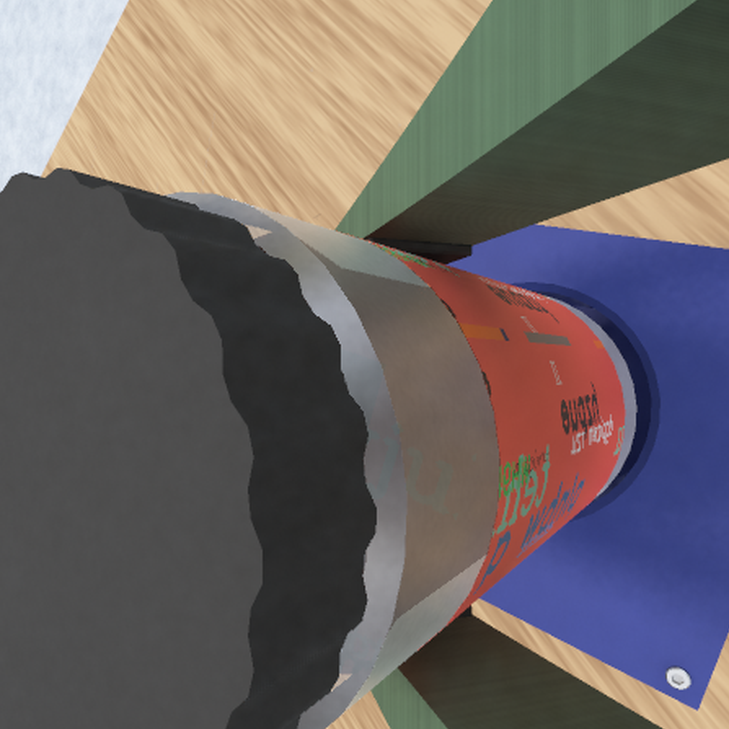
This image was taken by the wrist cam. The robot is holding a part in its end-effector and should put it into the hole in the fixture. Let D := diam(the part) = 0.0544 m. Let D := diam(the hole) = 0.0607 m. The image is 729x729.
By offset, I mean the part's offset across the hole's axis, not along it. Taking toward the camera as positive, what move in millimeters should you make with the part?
-2.8 mm

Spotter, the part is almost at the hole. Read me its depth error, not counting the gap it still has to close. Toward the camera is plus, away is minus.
+2.8 mm

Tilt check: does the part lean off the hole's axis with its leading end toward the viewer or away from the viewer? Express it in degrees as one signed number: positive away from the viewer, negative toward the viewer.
-1

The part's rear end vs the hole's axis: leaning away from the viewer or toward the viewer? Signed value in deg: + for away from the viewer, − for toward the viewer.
1
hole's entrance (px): (518, 404)
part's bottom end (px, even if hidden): (507, 407)
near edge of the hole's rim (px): (647, 382)
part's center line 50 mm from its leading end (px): (411, 425)
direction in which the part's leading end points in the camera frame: [0.62, -0.03, 0.79]
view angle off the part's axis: 19°
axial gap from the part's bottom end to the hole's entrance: 18.8 mm
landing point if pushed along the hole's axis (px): (529, 403)
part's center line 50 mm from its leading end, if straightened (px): (417, 422)
